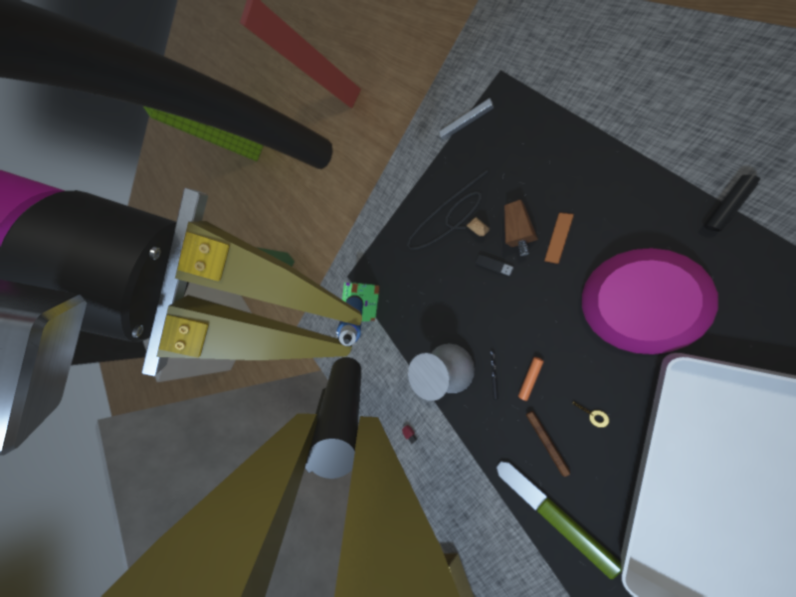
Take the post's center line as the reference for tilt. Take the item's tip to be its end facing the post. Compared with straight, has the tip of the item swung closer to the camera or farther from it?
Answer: closer

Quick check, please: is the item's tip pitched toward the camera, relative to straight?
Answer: Yes

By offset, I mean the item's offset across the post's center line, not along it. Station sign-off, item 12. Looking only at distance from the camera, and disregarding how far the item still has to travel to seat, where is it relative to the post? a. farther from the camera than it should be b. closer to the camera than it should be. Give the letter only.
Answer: a

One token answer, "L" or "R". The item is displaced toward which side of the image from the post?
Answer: R

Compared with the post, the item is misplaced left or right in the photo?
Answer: Right
